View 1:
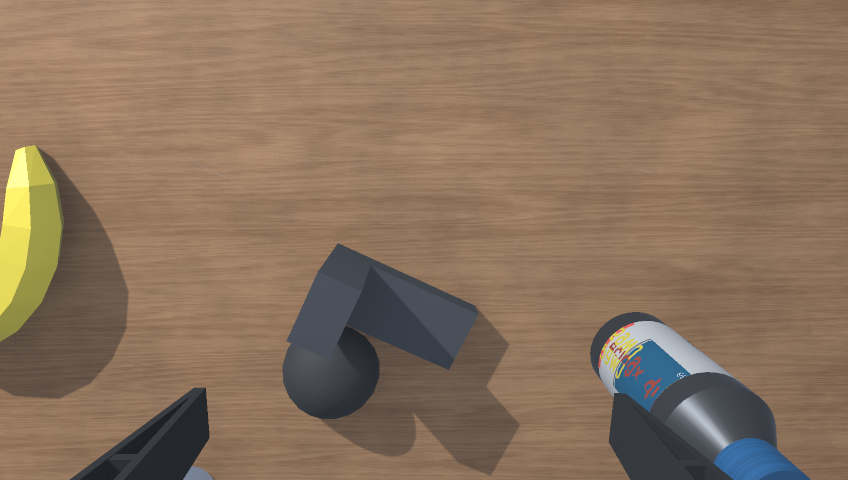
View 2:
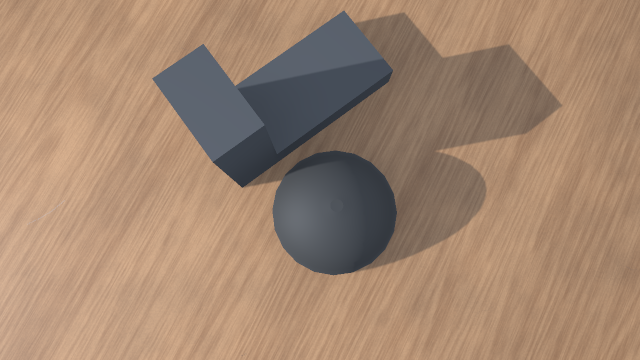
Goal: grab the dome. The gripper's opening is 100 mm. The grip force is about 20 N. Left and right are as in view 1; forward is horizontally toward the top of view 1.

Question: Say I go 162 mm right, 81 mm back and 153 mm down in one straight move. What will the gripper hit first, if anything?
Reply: The bottle
